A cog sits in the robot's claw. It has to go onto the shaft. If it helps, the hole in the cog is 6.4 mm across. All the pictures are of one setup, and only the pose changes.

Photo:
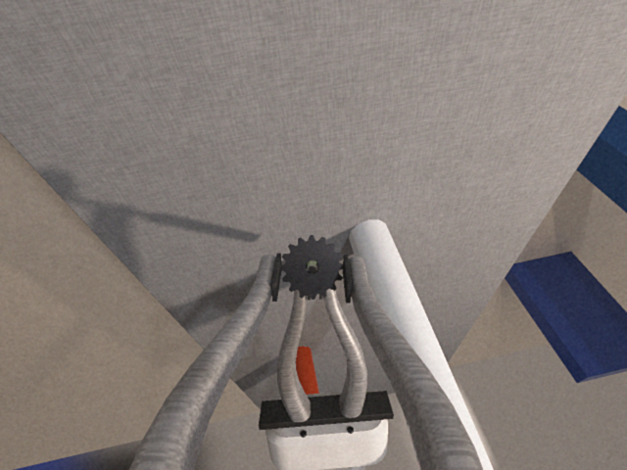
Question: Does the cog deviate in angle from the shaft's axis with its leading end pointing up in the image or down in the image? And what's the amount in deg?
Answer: 1° down
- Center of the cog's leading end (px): (311, 266)
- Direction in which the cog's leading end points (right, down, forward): [-0.04, 0.02, 1.00]

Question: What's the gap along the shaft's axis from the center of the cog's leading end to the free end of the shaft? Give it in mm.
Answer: Unclear when looking along the axis: roughly 0 to 10 mm. A look from the side would help.

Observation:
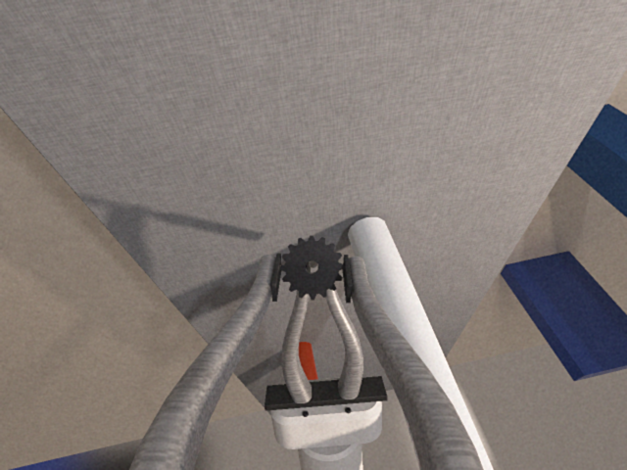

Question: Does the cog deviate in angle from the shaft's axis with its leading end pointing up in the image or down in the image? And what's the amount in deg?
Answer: 0°
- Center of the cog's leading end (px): (312, 266)
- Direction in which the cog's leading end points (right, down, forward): [0.00, 0.01, 1.00]

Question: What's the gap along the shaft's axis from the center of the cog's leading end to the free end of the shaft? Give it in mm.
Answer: Unclear when looking along the axis: roughly 14 to 34 mm. A look from the side would help.

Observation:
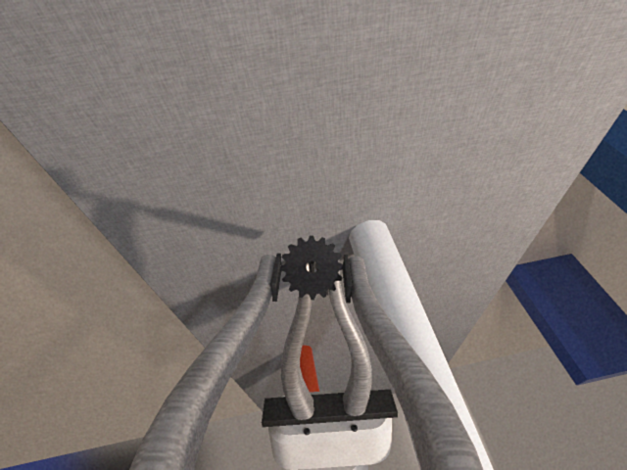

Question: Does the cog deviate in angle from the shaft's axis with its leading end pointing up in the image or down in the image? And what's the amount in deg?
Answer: 0°
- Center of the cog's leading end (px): (312, 266)
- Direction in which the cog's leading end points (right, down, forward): [0.03, 0.01, 1.00]

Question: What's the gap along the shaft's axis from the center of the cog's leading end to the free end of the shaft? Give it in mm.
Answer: Unclear when looking along the axis: roughly 0 to 8 mm. A look from the side would help.

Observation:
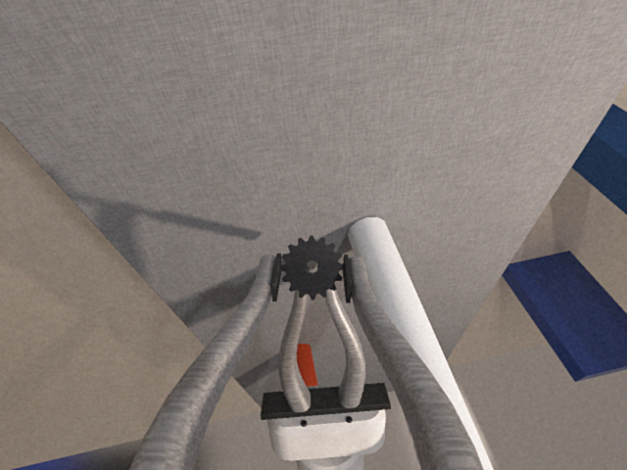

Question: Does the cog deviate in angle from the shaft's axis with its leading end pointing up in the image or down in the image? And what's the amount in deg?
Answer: 0°
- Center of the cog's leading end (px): (312, 266)
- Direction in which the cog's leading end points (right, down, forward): [-0.01, 0.00, 1.00]

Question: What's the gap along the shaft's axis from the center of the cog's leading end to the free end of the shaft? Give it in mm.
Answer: Unclear when looking along the axis: roughly 0 to 19 mm. A look from the side would help.
